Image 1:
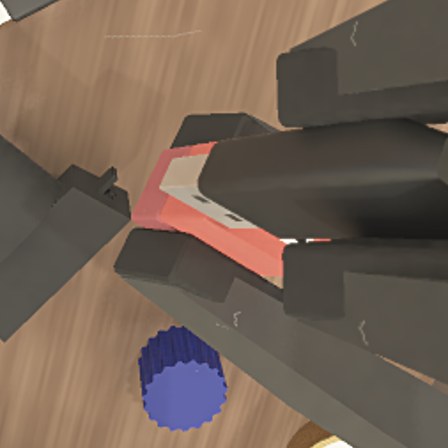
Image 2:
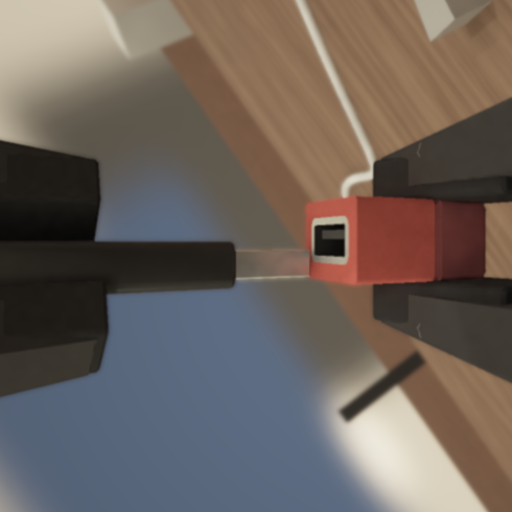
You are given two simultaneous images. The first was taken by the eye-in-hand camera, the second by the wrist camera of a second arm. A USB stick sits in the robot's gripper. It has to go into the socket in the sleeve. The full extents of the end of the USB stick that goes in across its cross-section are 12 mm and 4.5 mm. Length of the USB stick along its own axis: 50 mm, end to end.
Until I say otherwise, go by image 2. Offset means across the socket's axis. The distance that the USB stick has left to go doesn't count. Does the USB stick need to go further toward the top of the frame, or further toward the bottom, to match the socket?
Further toward the top
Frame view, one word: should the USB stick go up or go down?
up
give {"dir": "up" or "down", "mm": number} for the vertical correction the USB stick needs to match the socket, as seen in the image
{"dir": "up", "mm": 3.6}
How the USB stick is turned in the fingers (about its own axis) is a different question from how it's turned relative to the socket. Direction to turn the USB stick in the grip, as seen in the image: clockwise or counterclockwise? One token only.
counterclockwise
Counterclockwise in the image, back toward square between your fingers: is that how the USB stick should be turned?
Yes
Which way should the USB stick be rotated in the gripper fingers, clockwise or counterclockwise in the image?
Counterclockwise
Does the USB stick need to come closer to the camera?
Yes.
